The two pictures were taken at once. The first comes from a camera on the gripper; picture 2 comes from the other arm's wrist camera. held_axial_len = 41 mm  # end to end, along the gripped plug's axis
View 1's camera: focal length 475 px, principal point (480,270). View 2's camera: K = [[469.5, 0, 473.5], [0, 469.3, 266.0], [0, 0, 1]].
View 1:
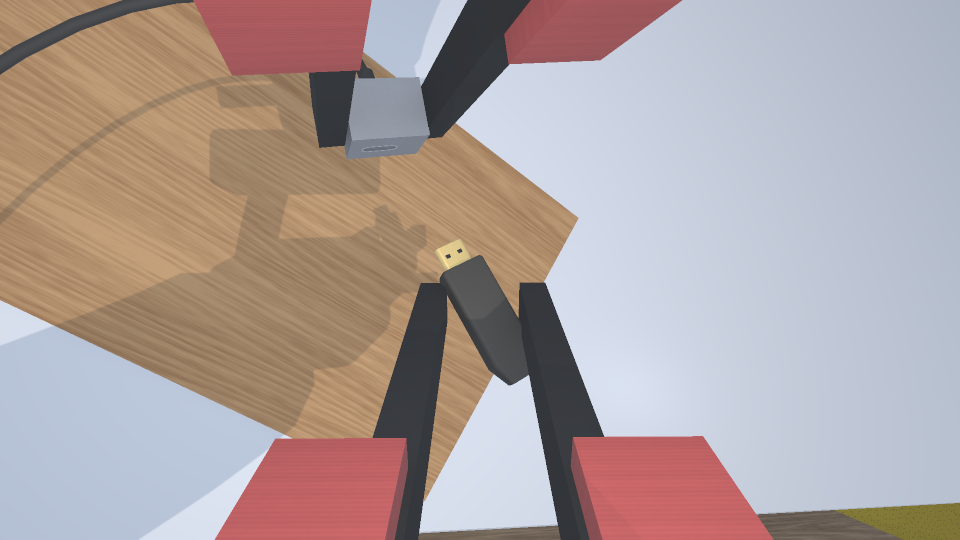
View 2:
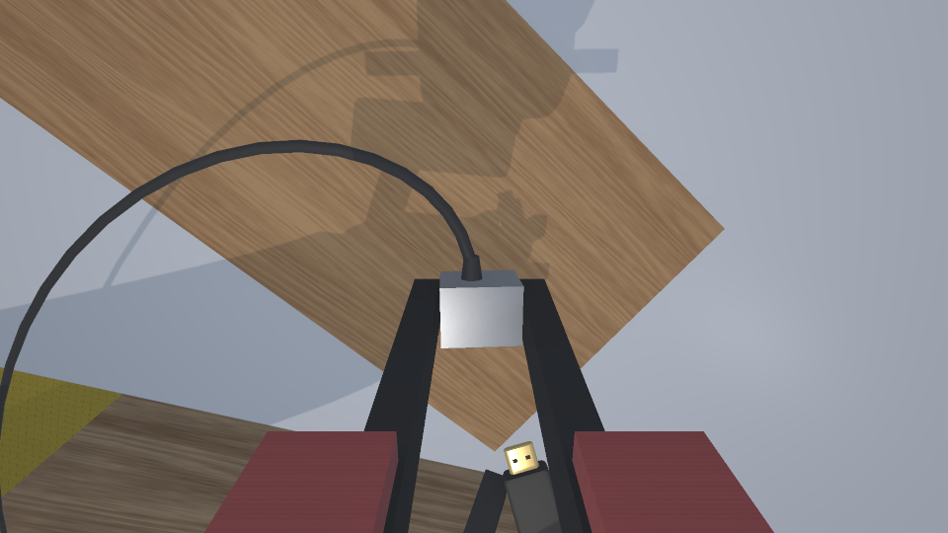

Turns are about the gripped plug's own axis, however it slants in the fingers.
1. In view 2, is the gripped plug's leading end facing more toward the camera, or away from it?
Toward

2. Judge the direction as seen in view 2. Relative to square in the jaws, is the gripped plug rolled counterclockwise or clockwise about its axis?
Counterclockwise

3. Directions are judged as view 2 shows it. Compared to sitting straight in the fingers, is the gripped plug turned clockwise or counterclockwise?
Counterclockwise
